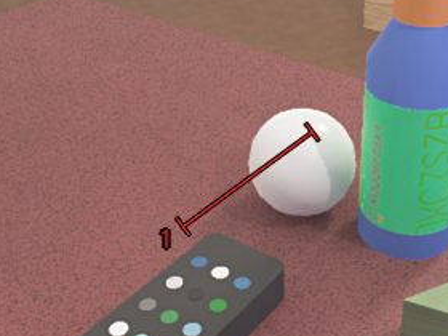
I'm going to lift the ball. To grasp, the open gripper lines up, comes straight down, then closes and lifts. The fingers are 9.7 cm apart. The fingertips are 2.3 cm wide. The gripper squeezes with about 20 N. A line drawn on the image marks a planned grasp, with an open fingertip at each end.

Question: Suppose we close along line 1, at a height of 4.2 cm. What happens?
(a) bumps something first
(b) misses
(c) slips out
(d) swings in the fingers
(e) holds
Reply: a
